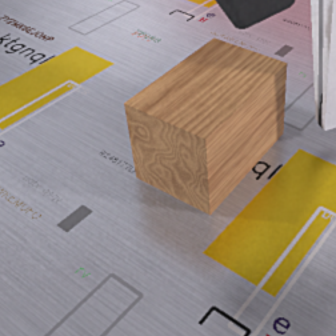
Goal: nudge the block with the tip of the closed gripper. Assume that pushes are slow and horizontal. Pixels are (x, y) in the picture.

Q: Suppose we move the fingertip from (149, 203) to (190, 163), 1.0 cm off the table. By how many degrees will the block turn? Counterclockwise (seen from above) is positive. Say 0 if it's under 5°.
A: 0
